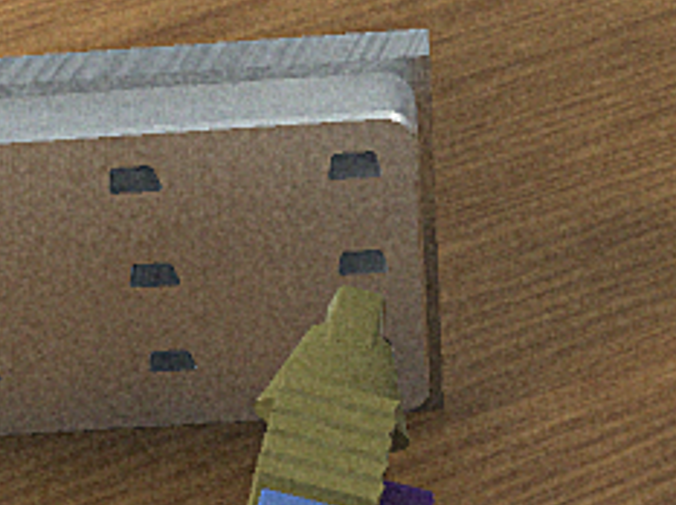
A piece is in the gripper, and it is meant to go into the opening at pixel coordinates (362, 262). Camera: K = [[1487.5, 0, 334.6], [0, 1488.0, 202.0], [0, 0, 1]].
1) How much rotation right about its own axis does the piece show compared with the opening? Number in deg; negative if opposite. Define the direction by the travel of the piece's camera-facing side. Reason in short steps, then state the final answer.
Across its tip, its midline runs from (331, 295) to (387, 308)
Matched to the opening, that would run from (331, 300) to (387, 303)
So it's rolled about 14° right
=> 14

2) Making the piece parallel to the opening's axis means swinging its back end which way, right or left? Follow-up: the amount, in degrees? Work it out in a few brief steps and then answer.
Tip at (359, 302)
30 mm back along its center line: (317, 484)
If it were straight, that would be at (366, 504)
The difference has a component of 48.3 px left
At about 9.7 px/mm, that's 48.3 / 9.7 = 5.0 mm
Its back end leans asin(5.0 / 30) = 10° that way, so its tip points right
=> Right, 10°

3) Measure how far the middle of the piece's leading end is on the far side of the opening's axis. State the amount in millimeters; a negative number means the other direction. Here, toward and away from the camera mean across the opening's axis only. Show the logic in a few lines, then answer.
Tip at (359, 302), opening at (362, 262)
Gap along the axis ≈ 25.7 mm
Pushed straight in, it lands at (355, 166)
Its miss has a component of 96.1 px toward the camera
Scale that way ≈ 5.57 px/mm
Offset = 96.1 / 5.57 = 17.3 mm
=> -17.3

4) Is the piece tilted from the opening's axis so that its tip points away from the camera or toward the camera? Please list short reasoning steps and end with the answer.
Tip at (359, 302)
30 mm back along its center line: (317, 484)
If it were straight, that would be at (366, 504)
The difference has a component of 17.1 px toward the camera
At about 6.16 px/mm, that's 17.1 / 6.16 = 2.8 mm
Its back end leans asin(2.8 / 30) = 5° that way, so its tip points away from the camera
=> Away

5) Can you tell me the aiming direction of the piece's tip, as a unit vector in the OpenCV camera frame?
[0.16, -0.57, 0.81]

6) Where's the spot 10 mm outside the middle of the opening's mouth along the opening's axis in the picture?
(364, 312)
